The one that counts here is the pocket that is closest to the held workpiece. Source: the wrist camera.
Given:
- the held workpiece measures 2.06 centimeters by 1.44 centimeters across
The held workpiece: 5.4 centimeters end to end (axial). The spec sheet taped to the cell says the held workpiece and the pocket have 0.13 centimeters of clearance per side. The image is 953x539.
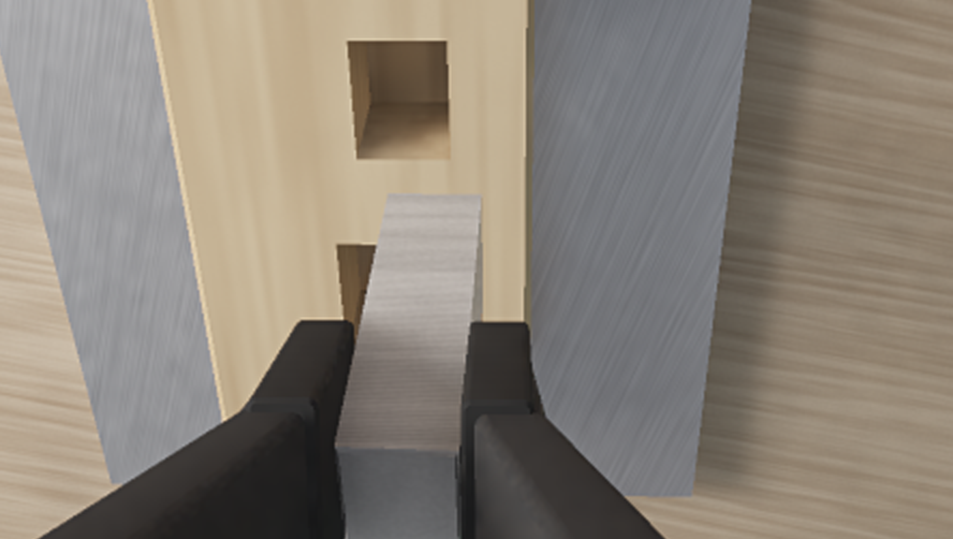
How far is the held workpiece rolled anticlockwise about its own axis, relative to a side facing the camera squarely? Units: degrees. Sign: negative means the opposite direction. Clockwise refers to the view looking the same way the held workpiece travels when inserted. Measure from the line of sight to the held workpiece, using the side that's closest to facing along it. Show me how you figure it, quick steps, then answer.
Across its tip, its midline runs from (395, 245) to (479, 247)
Square to the camera, that would run from (395, 240) to (479, 252)
So it's rolled about 8° anticlockwise
=> 8

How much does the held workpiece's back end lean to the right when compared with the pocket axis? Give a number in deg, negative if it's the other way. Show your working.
Tip at (437, 246)
50 mm back along its center line: (404, 485)
If it were straight, that would be at (410, 482)
The difference has a component of 5.4 px to the left
At about 8.2 px/mm, that's 5.4 / 8.2 = 0.7 mm
Its back end leans asin(0.7 / 50) = 1° that way, so its tip points to the right
=> -1

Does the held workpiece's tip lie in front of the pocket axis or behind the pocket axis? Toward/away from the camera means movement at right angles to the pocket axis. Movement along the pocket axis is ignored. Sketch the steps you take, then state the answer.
Tip at (437, 246), pocket at (400, 102)
Gap along the axis ≈ 26.7 mm
Pushed straight in, it lands at (446, 160)
Its miss has a component of 50.9 px away from the viewer
Scale that way ≈ 4.96 px/mm
Offset = 50.9 / 4.96 = 10.3 mm
=> behind

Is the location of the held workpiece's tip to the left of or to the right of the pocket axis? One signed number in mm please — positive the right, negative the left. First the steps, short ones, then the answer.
Tip at (437, 246), pocket at (400, 102)
Gap along the axis ≈ 26.7 mm
Pushed straight in, it lands at (446, 160)
Its miss has a component of 54.8 px to the right
Scale that way ≈ 5.69 px/mm
Offset = 54.8 / 5.69 = 9.6 mm
=> 9.6
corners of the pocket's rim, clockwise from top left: (346, 41), (447, 40), (451, 159), (356, 159)
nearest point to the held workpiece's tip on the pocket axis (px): (384, 183)
